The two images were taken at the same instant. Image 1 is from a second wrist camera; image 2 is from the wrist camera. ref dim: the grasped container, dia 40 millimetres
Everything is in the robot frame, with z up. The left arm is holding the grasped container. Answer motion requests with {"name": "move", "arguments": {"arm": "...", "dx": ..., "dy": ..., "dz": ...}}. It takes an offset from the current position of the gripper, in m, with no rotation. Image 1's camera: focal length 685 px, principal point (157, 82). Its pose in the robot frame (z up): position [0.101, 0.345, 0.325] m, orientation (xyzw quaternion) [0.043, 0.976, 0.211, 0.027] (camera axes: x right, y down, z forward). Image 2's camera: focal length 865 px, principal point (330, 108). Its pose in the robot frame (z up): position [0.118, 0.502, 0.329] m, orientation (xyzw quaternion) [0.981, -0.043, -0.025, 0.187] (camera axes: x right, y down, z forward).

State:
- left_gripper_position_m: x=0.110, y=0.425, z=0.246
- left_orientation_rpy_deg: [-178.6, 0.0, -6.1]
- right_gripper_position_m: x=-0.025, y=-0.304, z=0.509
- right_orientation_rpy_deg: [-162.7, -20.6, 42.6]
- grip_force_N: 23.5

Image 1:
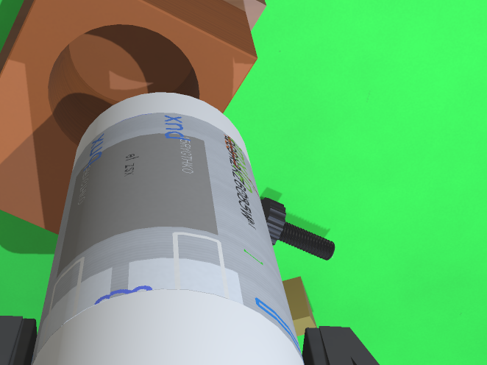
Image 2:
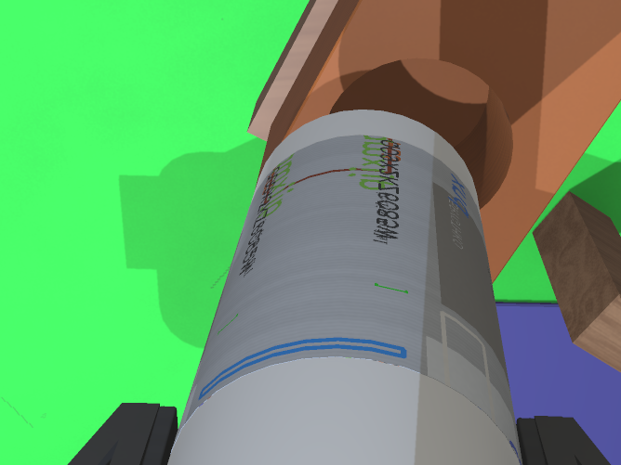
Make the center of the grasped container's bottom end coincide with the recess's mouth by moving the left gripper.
{"name": "move", "arguments": {"arm": "left", "dx": 0.011, "dy": -0.004, "dz": -0.032}}

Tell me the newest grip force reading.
23.5 N
